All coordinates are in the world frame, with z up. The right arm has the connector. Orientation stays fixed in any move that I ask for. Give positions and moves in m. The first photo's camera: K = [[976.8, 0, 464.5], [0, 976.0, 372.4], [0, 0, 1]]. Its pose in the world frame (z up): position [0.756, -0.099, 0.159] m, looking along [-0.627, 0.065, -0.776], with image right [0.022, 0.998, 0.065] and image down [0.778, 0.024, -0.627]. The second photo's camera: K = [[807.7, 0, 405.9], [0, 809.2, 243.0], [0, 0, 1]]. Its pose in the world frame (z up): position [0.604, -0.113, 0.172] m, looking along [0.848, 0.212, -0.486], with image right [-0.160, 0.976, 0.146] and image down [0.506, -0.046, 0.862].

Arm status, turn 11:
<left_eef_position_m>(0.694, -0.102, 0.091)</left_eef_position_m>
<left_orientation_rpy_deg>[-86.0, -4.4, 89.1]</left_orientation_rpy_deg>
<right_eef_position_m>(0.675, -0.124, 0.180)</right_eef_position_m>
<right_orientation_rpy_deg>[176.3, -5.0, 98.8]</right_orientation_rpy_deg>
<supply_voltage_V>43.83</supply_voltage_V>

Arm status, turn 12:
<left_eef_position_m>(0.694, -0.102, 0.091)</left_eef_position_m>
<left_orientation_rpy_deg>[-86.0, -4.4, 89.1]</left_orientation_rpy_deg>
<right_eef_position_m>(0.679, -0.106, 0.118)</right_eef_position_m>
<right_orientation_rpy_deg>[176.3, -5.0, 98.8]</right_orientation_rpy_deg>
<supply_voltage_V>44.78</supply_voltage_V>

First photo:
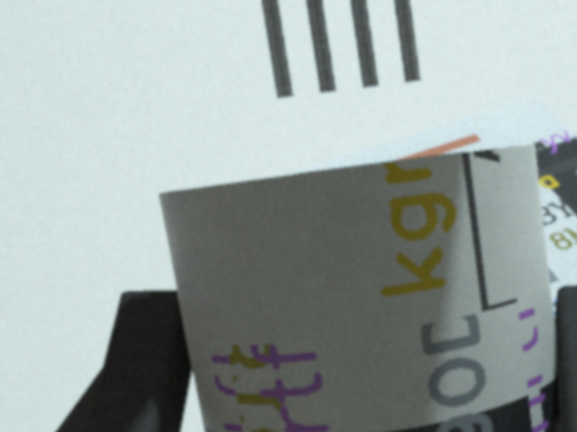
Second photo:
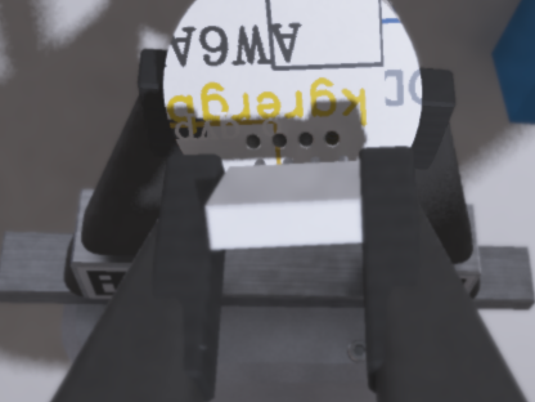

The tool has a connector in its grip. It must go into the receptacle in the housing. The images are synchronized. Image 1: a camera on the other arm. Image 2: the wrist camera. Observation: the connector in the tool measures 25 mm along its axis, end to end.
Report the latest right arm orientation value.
[176.3, -5.0, 98.8]

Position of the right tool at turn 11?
(0.675, -0.124, 0.180)

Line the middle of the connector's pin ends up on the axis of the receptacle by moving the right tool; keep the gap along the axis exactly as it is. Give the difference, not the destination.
(-0.001, -0.002, -0.001)

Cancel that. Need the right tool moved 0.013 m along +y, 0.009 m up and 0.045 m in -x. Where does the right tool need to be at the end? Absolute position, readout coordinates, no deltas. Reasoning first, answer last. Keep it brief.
Now at (0.679, -0.106, 0.118)
Move by (-0.045, 0.013, 0.009)
x: 0.679 - 0.045 = 0.634
y: -0.106 + 0.013 = -0.093
z: 0.118 + 0.009 = 0.127
Final answer: (0.634, -0.093, 0.127)
